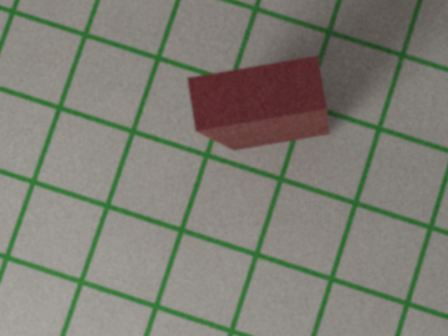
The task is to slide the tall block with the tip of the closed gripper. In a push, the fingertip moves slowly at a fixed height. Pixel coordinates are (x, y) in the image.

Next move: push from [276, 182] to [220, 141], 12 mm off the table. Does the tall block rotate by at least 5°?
Yes.
